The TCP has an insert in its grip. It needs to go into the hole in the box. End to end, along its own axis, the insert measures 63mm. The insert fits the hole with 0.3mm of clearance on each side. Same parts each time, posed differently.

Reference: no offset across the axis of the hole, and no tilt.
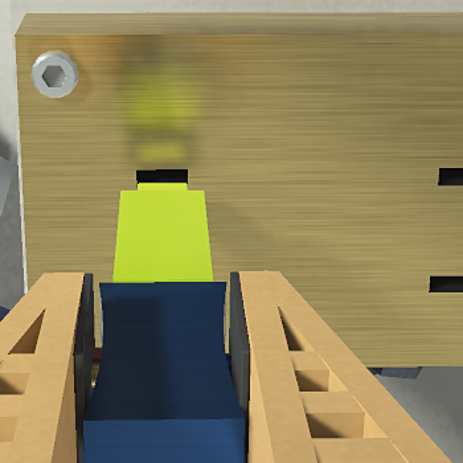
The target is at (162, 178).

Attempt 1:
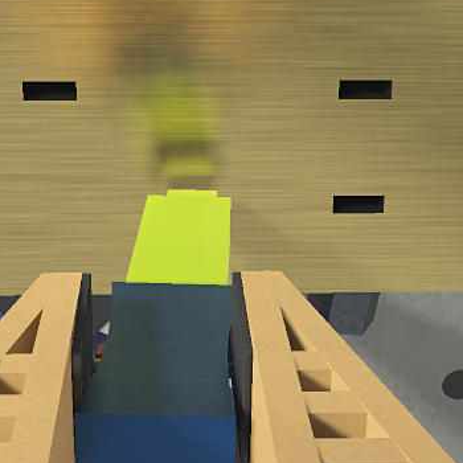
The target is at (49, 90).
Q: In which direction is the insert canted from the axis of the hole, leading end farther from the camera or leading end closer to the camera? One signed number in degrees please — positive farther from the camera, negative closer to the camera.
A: +1
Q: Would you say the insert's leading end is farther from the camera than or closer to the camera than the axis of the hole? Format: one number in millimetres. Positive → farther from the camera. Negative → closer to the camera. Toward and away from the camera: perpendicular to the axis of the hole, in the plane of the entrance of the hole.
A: +13
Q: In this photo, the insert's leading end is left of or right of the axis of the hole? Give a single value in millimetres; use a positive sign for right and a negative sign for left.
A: +22
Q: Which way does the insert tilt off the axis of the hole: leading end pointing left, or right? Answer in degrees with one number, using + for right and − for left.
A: +5
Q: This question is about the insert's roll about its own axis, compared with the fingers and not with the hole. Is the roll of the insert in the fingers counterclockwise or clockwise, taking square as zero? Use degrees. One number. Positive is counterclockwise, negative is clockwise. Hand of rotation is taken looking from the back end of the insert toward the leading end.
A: 0
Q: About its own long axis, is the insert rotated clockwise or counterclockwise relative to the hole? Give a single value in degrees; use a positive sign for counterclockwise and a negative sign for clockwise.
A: 0
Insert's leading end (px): (192, 197)
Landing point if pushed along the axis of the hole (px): (192, 189)

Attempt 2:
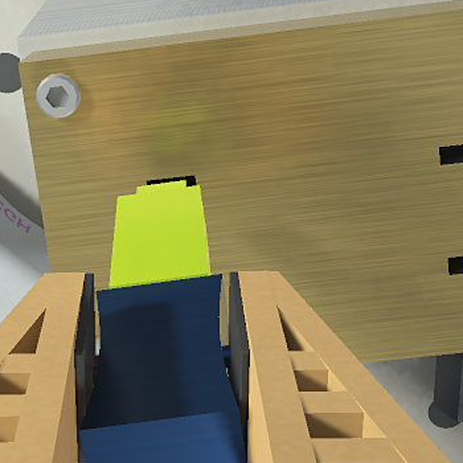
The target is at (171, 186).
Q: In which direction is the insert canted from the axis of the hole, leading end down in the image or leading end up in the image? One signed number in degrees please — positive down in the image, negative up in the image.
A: -7
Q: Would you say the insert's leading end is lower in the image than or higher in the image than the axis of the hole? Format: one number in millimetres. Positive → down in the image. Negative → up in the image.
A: -2
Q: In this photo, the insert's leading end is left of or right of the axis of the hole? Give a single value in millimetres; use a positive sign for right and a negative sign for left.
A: -1
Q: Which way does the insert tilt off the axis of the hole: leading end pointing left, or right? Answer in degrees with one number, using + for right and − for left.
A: -3
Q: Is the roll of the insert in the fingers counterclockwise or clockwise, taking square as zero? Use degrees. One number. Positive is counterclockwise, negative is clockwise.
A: +8
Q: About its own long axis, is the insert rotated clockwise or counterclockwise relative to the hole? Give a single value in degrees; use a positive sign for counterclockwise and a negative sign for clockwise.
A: +1
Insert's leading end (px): (162, 190)
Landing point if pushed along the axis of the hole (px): (166, 172)

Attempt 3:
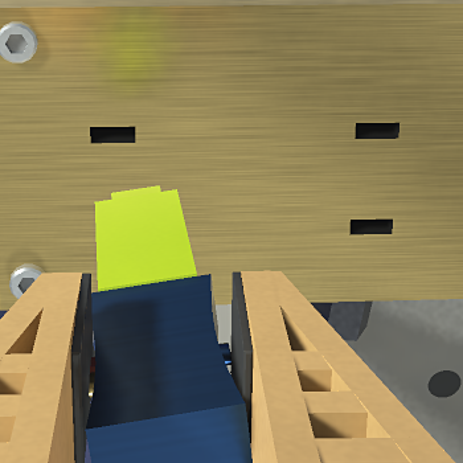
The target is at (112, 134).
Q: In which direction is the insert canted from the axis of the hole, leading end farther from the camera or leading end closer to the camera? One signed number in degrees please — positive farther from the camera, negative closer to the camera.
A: +1
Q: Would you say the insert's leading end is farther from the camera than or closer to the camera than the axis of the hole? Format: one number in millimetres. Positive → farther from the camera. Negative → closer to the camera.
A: 0
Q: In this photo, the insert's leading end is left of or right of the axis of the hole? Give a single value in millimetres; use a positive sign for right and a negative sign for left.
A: +4
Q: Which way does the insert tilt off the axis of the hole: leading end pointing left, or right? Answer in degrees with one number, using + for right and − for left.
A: -2
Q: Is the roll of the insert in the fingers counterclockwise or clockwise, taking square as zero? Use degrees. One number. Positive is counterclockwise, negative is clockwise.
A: +8
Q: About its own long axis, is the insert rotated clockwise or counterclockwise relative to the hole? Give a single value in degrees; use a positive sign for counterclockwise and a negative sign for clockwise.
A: +8
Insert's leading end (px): (136, 196)
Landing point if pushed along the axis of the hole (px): (134, 134)

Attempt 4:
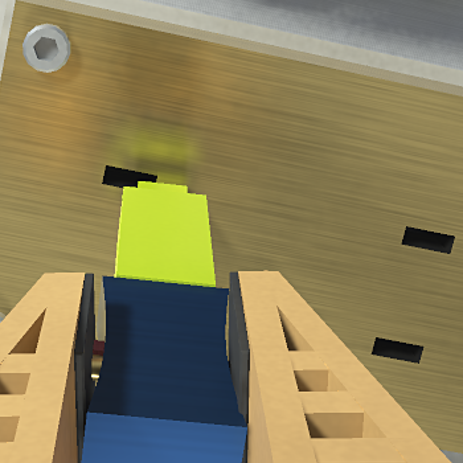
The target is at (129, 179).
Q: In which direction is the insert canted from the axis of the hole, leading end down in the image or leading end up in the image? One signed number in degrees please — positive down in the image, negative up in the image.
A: -7
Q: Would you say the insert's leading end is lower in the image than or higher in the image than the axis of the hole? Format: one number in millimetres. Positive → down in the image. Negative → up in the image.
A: +2
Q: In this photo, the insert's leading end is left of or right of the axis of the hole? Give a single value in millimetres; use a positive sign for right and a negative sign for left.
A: +5
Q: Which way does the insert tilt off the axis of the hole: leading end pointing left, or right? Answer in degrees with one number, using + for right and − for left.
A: +1
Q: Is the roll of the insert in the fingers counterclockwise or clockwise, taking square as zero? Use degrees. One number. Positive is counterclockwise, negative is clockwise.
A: -7
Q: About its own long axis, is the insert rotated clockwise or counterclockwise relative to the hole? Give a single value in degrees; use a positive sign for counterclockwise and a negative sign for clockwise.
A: +6
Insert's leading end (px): (161, 190)
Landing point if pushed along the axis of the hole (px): (161, 189)

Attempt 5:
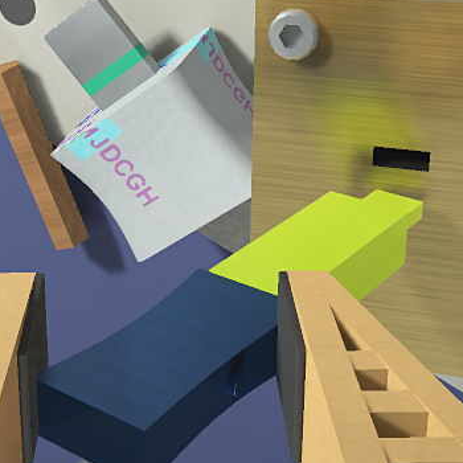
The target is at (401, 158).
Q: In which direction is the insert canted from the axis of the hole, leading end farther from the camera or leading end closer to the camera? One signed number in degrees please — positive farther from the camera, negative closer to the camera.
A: -6
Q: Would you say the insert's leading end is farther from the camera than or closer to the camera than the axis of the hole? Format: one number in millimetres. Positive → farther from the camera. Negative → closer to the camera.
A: +6
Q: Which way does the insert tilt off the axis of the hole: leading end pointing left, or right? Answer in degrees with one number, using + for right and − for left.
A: +19
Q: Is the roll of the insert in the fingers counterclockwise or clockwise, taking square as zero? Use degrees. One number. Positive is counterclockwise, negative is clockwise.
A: +1
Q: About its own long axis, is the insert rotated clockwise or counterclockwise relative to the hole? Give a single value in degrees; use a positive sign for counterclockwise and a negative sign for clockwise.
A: 0
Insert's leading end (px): (399, 203)
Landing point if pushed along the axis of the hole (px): (401, 199)

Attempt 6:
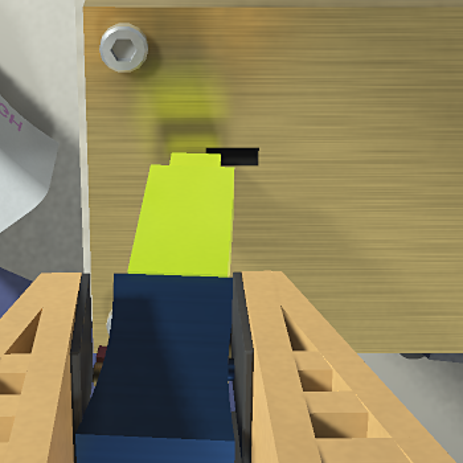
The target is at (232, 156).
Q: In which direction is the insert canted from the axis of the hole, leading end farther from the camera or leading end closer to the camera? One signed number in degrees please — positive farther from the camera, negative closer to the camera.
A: -5
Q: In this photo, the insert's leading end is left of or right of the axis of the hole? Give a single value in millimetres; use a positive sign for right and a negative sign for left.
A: -5
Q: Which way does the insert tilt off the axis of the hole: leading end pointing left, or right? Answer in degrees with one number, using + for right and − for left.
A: +5
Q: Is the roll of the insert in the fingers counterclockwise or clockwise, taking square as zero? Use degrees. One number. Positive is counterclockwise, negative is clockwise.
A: 0
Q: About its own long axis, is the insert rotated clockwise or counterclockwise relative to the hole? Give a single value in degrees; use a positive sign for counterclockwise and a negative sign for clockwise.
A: 0
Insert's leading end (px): (196, 160)
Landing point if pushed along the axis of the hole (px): (196, 159)

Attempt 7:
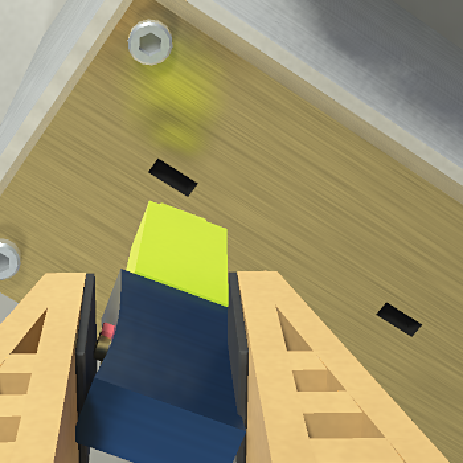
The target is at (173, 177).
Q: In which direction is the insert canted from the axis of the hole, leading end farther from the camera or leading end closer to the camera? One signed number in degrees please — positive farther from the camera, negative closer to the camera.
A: +6
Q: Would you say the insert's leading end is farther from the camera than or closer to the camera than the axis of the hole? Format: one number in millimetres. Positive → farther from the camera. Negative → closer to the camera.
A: +1
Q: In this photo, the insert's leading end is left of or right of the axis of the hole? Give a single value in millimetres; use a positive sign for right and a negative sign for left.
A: +1
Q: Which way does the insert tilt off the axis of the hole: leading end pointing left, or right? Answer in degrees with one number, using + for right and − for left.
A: +2
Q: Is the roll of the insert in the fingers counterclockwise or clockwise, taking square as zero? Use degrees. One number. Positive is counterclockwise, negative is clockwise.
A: -21
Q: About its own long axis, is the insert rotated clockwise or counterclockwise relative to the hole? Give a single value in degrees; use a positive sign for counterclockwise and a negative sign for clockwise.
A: +14
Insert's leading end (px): (180, 217)
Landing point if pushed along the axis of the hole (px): (180, 182)
